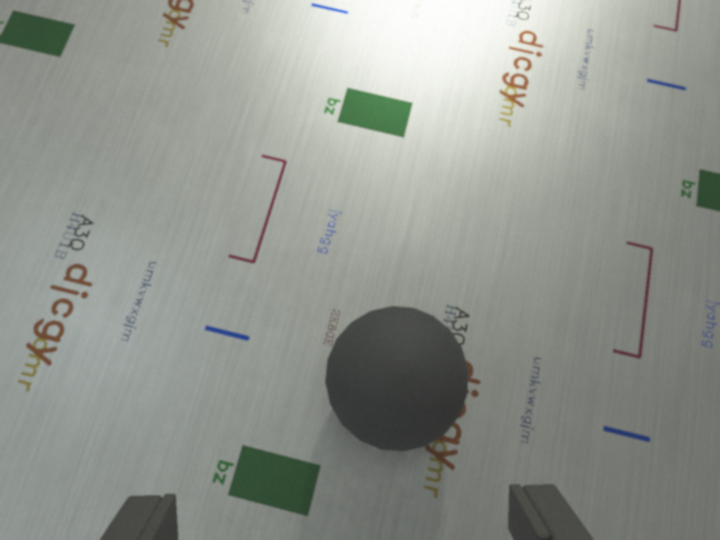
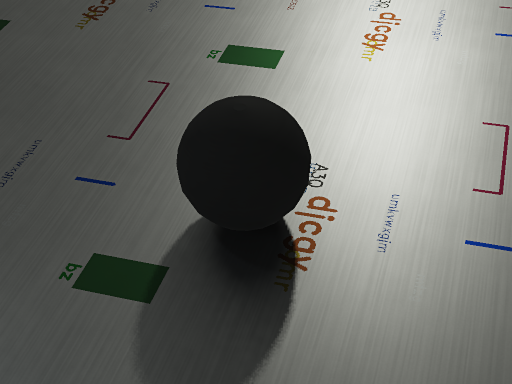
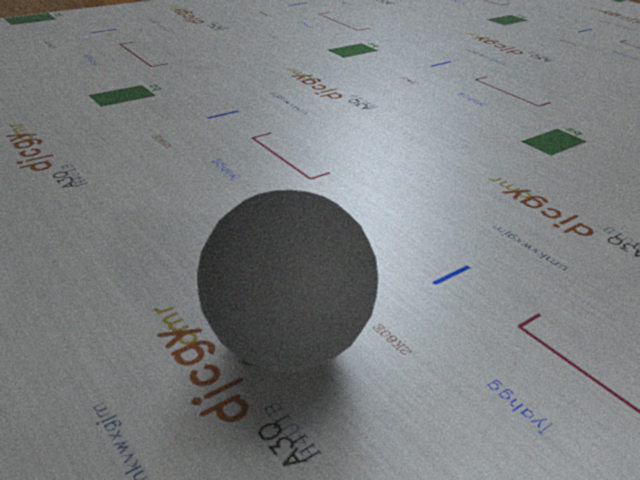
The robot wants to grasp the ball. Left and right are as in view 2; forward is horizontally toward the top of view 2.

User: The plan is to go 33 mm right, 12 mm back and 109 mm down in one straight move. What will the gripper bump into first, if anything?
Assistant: Nothing
